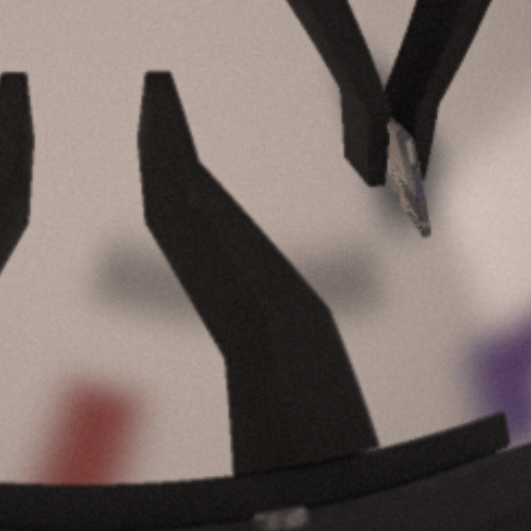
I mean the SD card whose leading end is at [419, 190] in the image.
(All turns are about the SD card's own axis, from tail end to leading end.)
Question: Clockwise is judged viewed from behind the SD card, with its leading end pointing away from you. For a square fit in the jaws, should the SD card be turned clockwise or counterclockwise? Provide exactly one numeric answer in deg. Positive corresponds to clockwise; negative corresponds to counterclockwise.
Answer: -17

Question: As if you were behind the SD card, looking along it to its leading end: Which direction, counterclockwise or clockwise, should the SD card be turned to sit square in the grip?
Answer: counterclockwise
